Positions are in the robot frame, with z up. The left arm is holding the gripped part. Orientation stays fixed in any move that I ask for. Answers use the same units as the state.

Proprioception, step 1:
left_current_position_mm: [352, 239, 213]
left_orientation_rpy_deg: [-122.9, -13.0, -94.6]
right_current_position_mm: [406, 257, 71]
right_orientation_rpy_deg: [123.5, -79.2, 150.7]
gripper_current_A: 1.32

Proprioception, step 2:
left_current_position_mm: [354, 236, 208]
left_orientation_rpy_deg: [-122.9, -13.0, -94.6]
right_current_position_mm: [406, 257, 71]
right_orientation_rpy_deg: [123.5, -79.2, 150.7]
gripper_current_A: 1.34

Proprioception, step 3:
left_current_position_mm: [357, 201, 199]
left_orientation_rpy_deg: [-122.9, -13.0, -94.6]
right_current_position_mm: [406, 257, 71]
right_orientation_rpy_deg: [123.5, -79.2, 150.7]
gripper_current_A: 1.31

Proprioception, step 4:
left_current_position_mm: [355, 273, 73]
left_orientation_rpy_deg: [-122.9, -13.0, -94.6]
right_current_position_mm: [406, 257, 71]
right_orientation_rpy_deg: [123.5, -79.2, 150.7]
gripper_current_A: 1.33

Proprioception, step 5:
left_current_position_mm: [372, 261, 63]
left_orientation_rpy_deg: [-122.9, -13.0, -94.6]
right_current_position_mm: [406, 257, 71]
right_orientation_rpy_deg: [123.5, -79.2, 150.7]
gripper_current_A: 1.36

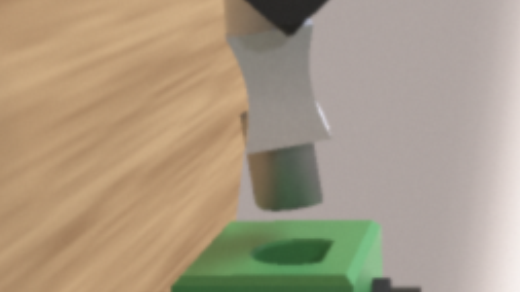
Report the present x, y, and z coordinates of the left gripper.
[372, 261, 63]
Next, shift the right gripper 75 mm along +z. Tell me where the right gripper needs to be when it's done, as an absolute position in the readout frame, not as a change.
[406, 257, 146]
